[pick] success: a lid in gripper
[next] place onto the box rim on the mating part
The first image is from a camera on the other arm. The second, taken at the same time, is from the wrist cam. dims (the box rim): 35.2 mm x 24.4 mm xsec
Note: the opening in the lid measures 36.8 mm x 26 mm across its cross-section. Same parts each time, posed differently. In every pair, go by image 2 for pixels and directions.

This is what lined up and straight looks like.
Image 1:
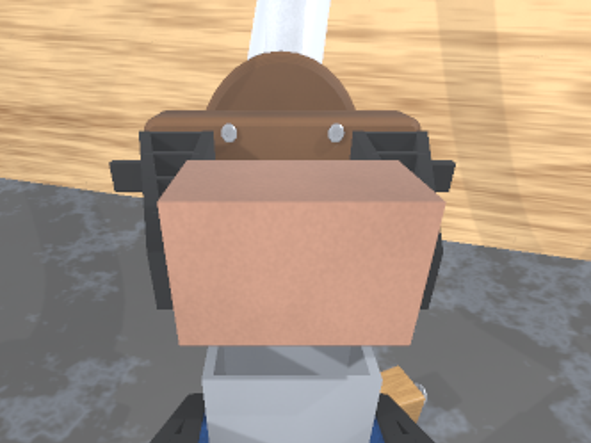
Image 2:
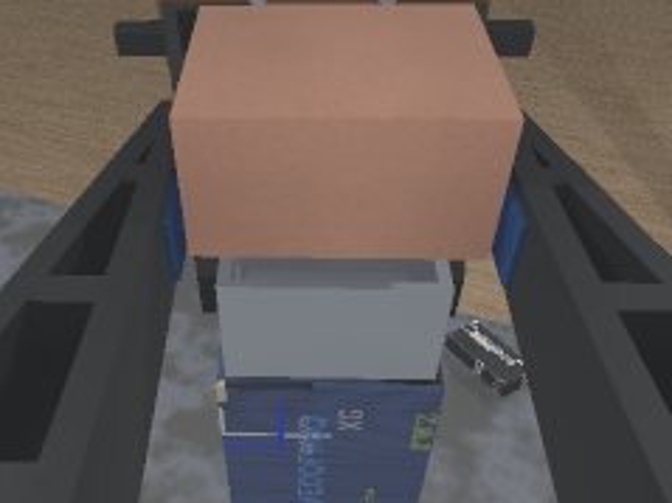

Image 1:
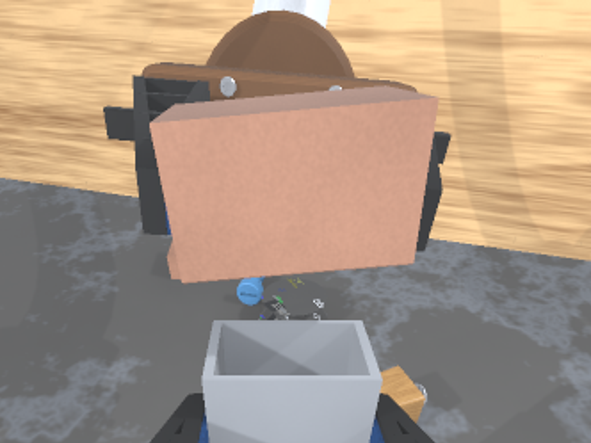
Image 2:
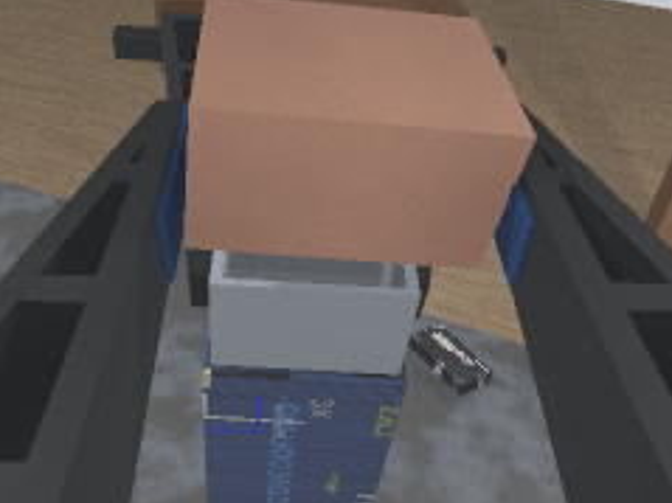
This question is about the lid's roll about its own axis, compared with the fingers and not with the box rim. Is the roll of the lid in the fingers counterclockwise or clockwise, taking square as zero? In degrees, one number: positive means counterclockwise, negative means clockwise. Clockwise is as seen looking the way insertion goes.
2
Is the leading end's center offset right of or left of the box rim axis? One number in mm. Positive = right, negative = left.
1.0
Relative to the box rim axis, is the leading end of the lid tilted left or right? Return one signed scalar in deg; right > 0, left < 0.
-4
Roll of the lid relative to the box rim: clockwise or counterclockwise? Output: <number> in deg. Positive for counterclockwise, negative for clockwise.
3
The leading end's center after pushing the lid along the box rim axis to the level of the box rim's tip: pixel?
(315, 270)
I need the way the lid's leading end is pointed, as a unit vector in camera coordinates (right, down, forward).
[-0.11, 0.76, 0.64]

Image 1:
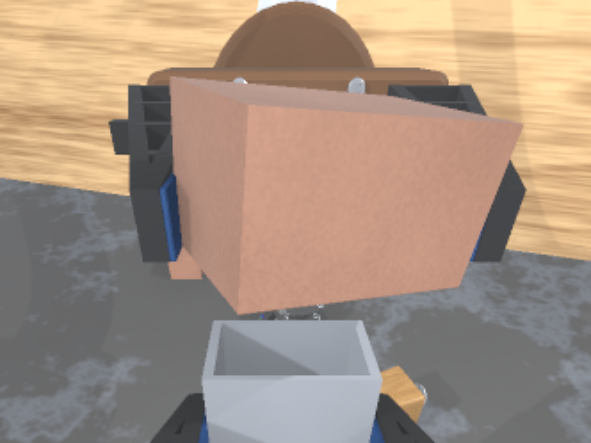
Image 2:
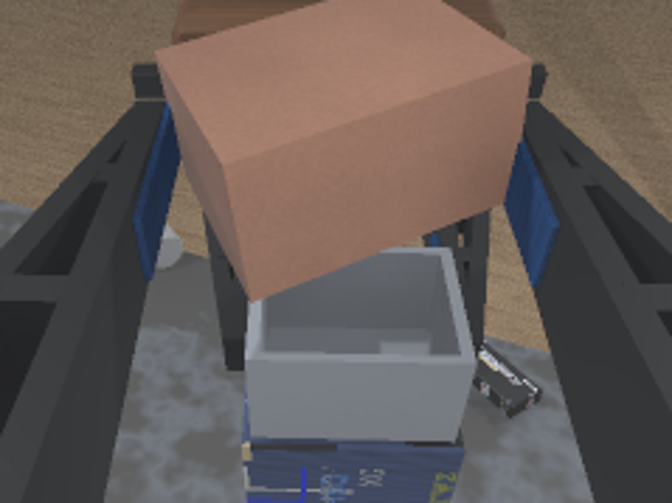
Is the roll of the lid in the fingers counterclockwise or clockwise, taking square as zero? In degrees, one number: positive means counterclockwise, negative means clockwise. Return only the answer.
25
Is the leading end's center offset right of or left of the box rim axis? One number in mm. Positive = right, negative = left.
-3.8
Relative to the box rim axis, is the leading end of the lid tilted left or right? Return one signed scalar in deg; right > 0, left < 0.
5
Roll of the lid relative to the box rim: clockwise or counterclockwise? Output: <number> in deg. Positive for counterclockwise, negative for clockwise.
25
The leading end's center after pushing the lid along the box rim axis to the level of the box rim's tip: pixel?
(334, 276)
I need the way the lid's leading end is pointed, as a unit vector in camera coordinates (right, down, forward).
[0.11, 0.77, 0.63]

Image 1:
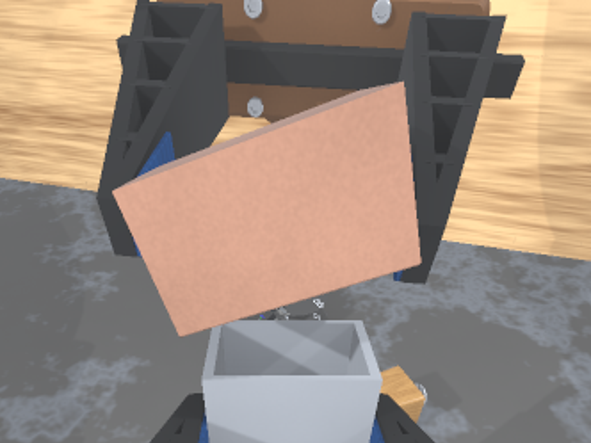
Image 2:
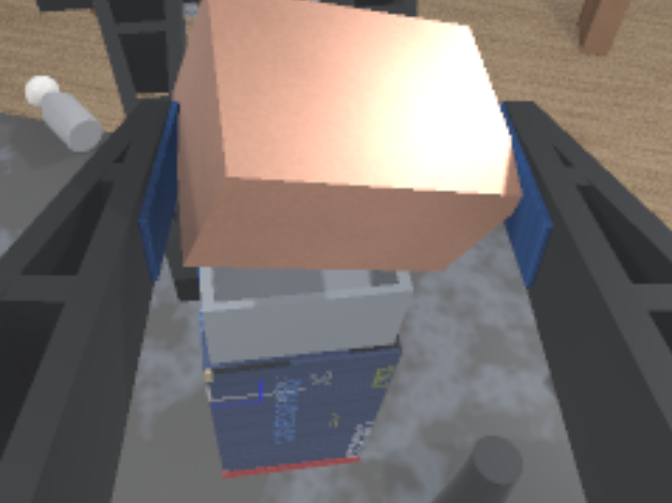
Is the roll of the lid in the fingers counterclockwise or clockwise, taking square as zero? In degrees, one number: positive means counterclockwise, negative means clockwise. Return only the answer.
9
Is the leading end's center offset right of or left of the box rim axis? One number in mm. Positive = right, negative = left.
0.4
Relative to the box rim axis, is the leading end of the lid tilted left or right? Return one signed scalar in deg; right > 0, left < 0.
-18
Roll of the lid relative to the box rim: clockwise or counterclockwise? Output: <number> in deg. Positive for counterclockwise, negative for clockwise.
1
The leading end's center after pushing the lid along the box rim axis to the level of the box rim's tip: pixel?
(301, 236)
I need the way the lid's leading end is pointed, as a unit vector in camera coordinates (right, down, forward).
[-0.31, 0.53, 0.79]

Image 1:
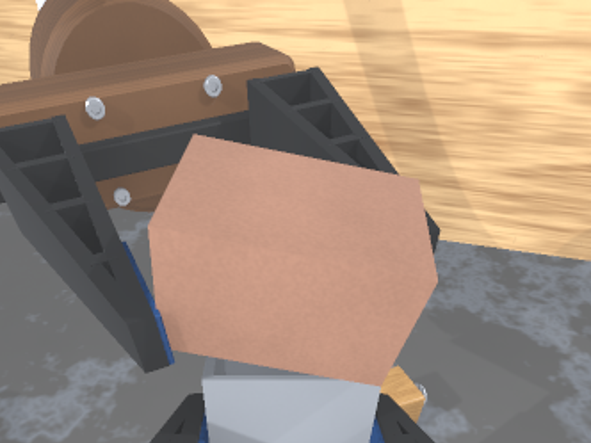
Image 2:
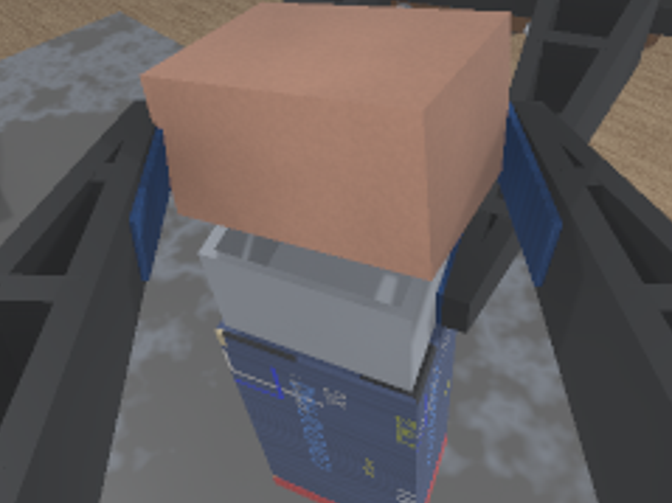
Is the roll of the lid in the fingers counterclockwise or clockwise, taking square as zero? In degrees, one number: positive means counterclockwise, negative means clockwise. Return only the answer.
-31
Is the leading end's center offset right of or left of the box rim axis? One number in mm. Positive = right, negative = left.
2.7
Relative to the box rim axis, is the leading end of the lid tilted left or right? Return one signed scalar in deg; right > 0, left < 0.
1
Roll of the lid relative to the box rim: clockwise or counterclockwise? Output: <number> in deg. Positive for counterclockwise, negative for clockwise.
-5
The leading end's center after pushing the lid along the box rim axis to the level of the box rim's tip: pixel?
(345, 222)
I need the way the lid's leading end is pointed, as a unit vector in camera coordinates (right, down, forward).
[0.16, 0.85, 0.51]

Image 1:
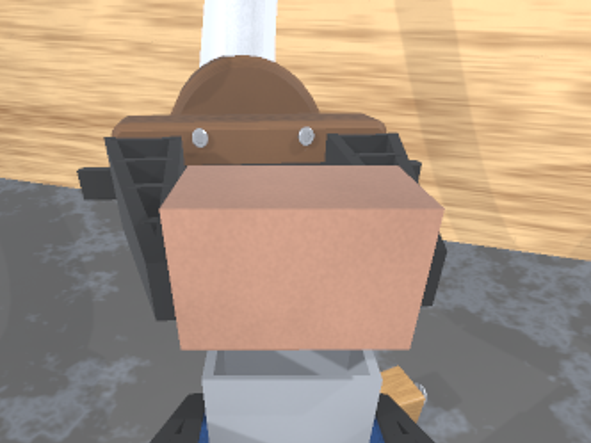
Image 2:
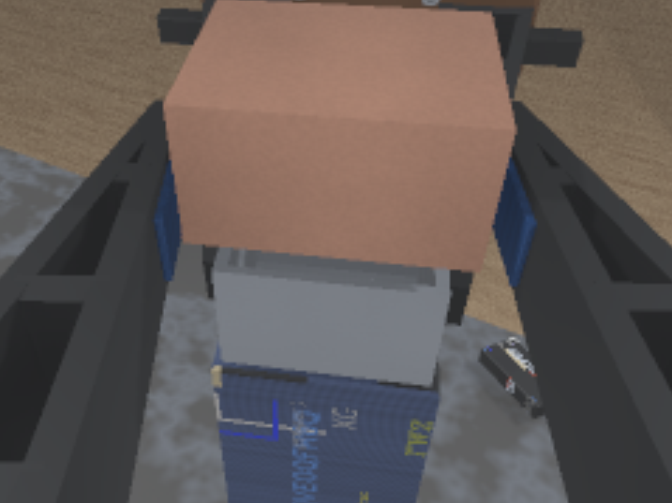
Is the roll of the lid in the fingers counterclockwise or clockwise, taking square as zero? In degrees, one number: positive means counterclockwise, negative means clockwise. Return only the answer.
-7
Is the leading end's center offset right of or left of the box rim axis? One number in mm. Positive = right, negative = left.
-0.1
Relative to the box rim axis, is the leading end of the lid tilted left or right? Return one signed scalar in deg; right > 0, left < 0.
0
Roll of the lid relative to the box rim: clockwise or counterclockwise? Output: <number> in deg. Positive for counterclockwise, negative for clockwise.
0
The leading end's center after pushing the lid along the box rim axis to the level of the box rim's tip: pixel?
(334, 227)
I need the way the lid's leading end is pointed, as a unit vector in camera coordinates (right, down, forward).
[0.02, 0.78, 0.63]
